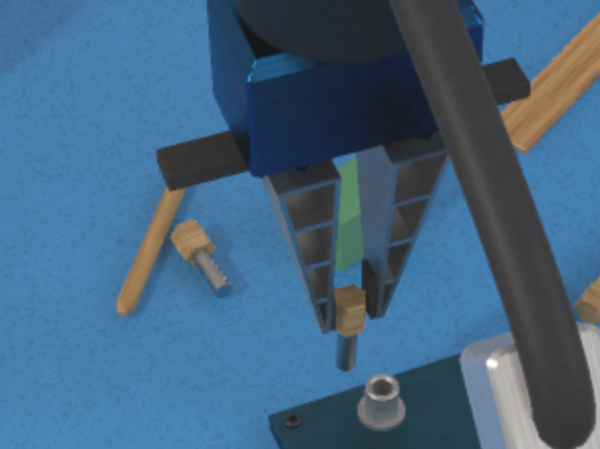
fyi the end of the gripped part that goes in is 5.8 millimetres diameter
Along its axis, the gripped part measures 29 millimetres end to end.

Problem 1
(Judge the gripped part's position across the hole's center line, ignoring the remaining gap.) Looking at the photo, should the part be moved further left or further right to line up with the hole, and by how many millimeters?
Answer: Further right, 11 mm

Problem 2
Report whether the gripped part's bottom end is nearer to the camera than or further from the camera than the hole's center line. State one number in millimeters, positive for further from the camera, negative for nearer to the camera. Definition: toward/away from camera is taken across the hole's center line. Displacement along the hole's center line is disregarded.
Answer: 6

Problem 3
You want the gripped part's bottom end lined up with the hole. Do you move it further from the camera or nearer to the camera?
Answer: Nearer

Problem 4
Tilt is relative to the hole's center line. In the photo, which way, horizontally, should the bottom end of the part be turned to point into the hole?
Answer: Right

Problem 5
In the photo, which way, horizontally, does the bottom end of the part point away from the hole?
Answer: Left

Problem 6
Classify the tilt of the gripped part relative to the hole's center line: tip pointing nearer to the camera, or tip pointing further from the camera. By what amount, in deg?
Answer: Nearer, 1°

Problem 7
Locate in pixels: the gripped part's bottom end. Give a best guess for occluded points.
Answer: [345, 363]

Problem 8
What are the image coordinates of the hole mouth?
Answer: [382, 386]

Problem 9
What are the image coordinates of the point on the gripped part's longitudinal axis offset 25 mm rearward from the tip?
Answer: [349, 306]

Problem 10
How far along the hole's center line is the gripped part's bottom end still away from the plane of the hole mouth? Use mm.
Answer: 2 mm

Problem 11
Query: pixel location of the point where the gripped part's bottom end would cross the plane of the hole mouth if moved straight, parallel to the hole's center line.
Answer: [345, 368]
